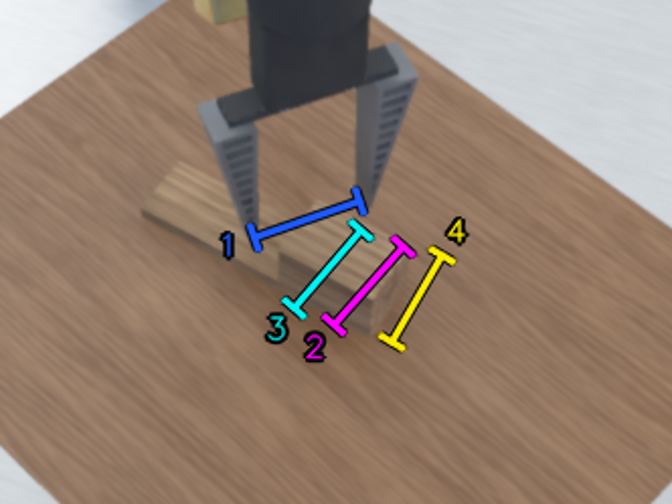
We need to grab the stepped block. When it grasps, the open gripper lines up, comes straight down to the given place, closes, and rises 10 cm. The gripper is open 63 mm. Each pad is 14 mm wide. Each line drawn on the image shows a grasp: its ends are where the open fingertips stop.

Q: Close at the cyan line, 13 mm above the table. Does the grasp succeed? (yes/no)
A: yes
